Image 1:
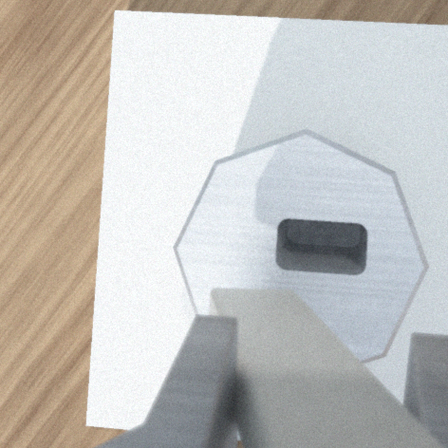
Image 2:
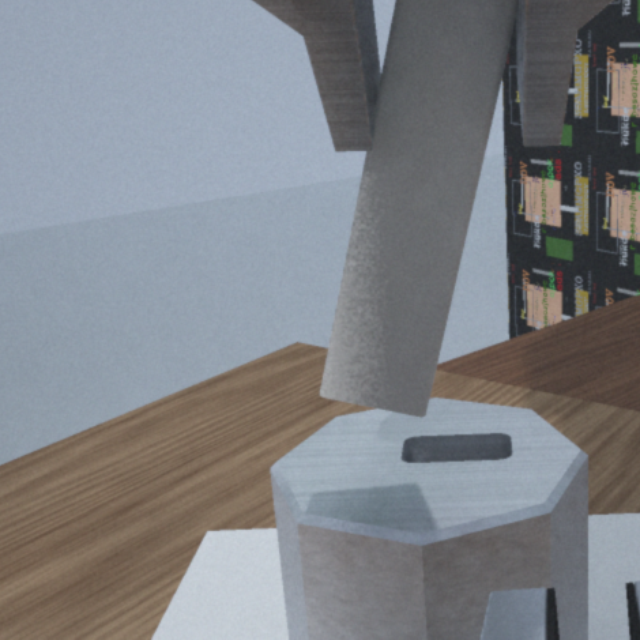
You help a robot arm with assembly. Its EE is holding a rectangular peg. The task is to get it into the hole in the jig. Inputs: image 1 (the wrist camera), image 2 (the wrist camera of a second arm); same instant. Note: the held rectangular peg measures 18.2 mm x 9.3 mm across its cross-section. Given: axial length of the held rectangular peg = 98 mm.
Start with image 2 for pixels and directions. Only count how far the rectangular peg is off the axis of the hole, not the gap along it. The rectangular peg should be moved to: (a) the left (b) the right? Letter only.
b

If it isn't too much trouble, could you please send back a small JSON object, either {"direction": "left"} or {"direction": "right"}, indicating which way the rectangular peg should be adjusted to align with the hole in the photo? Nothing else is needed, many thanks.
{"direction": "right"}

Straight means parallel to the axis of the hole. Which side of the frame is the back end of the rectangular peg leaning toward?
Right

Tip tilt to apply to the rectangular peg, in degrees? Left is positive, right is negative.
-15°

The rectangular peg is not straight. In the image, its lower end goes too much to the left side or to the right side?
left

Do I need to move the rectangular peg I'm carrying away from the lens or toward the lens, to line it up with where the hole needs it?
I need to move it away from the lens.
